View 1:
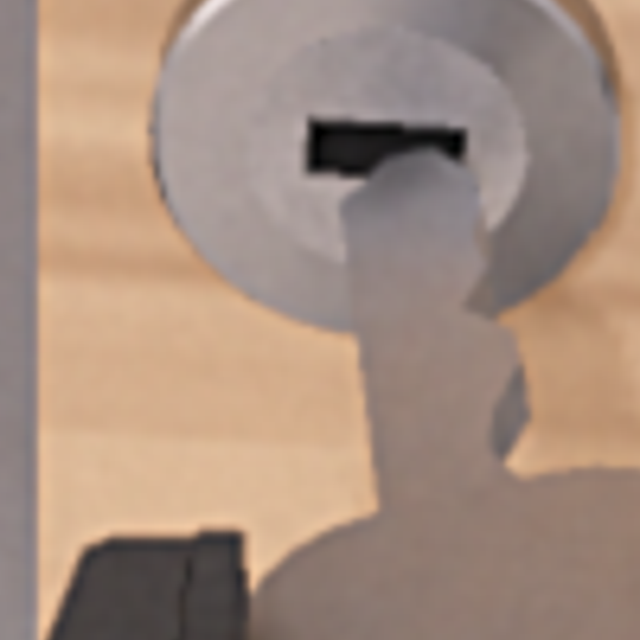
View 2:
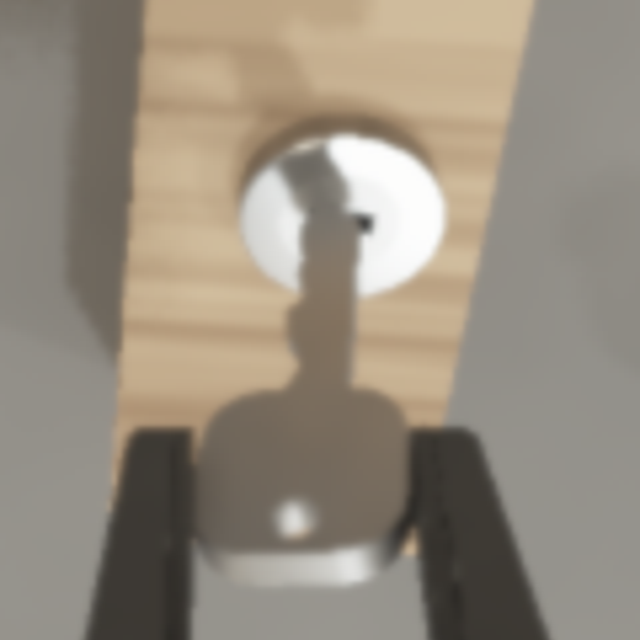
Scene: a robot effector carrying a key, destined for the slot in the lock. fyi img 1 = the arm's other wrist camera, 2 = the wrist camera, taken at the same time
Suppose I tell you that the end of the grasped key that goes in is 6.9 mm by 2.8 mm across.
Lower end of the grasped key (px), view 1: (414, 178)
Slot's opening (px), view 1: (385, 150)
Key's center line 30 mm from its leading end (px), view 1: (482, 584)
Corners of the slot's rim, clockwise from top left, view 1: (306, 116), (467, 127), (463, 185), (303, 174)
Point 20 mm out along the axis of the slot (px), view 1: (363, 413)
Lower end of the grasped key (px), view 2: (329, 214)
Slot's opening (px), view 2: (341, 222)
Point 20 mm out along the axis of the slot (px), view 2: (355, 356)
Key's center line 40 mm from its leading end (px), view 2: (299, 520)
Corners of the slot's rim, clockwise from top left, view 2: (308, 208), (378, 212), (374, 236), (305, 231)
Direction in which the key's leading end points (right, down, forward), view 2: [0.12, -0.53, 0.84]
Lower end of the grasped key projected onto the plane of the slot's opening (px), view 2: (329, 212)
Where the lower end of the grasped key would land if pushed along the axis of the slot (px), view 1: (415, 174)

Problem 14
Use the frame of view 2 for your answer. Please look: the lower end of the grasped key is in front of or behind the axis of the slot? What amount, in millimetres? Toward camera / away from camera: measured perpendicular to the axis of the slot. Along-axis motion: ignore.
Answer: In front, 1 mm

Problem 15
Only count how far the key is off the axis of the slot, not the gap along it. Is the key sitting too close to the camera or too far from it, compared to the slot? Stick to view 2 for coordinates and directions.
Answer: Too close

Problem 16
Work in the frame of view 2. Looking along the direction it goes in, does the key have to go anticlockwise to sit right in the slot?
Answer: No

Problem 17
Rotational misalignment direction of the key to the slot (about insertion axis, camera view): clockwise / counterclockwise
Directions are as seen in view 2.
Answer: counterclockwise

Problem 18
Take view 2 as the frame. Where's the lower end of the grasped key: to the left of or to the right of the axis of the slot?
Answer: Left

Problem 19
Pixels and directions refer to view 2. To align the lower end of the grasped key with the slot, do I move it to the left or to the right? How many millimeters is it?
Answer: Right, 1 mm

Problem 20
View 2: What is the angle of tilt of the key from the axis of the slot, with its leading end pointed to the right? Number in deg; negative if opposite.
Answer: 7

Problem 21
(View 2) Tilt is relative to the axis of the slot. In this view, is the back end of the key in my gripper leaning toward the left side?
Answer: Yes

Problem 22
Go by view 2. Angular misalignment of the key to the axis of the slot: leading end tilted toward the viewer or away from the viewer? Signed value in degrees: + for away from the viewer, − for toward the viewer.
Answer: 0

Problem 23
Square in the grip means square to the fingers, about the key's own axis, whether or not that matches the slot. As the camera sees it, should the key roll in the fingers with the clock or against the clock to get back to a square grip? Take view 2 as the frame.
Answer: with the clock

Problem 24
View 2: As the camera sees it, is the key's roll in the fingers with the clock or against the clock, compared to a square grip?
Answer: against the clock
